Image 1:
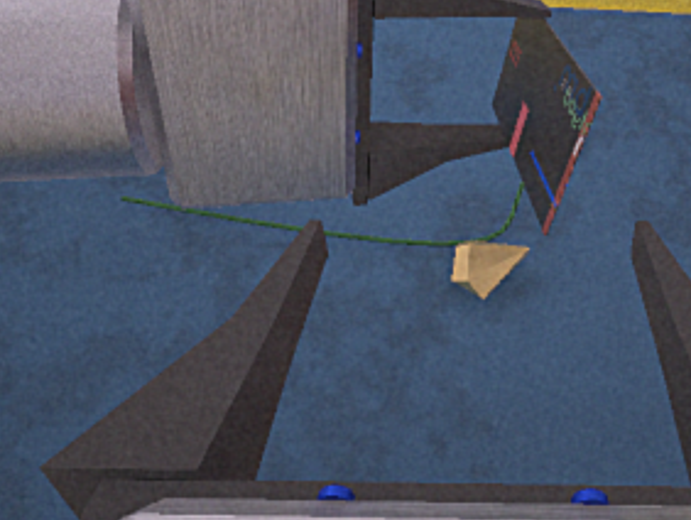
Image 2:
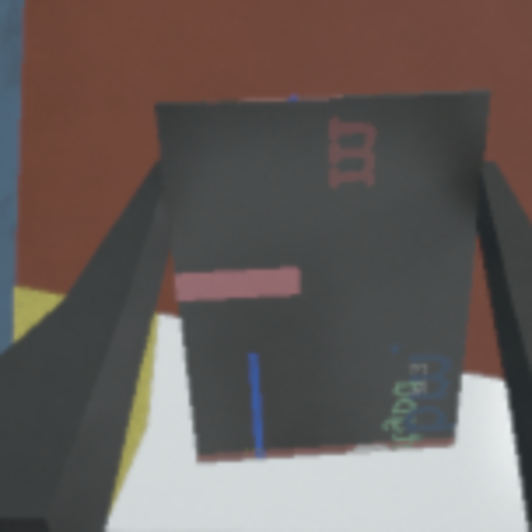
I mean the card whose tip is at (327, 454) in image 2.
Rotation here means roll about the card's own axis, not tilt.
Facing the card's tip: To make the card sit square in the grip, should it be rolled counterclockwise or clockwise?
Counterclockwise
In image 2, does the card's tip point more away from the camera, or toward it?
Away
